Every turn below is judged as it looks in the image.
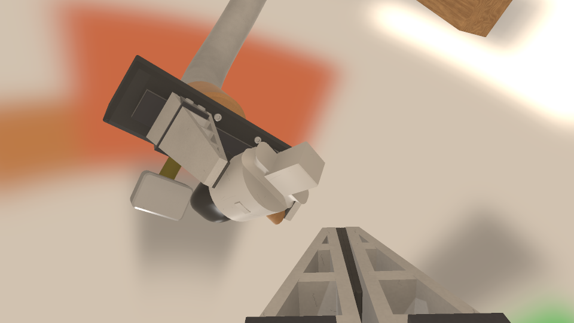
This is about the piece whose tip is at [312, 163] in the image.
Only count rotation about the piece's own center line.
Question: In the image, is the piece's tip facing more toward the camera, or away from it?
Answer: toward
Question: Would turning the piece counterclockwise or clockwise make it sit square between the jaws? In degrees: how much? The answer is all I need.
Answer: 17° counterclockwise
